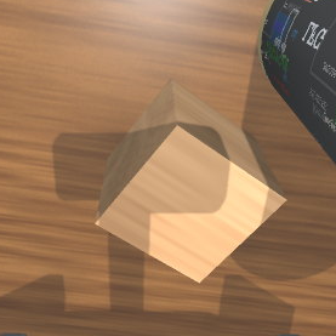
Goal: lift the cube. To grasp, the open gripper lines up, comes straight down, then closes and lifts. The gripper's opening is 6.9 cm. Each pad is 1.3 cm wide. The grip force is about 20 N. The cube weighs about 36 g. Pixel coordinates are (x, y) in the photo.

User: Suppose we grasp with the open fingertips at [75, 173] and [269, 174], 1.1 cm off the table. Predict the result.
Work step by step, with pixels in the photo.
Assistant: Way in: clear.
The fingers overlap it by 2.8 cm from their tips.
Width at the pads: 5.3 cm
Once gripped, the pads press on it about 5° from head-on.
Weight: about 36 g
Center of mass: [184, 175], 0.5 cm horizontally from the middle of where it's gripped
The pads can hold that.
Answer: It's held firmly, and lifts cleanly.
